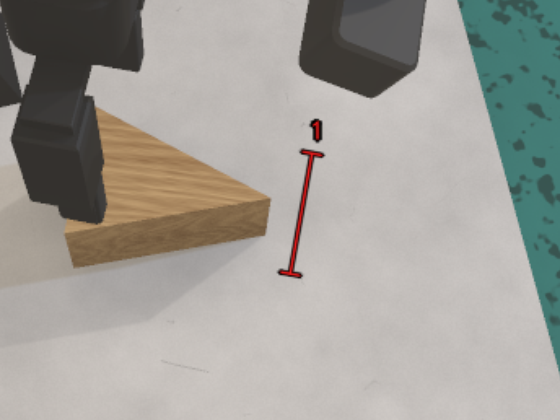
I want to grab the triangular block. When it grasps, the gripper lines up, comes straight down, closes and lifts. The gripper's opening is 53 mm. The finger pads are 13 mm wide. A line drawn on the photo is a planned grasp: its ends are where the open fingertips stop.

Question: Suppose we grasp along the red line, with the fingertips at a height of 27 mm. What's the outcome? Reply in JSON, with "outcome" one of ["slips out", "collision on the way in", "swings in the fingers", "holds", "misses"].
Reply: {"outcome": "misses"}
